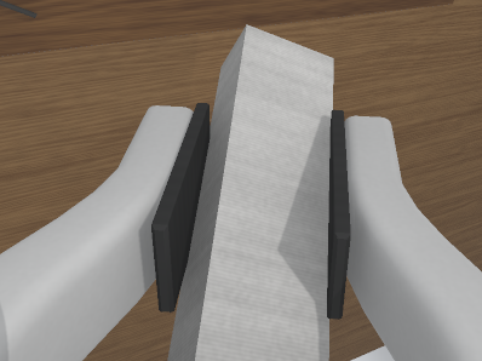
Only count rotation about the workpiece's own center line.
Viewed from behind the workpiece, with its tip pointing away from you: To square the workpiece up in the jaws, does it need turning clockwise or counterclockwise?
counterclockwise

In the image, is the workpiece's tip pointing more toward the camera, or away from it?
away
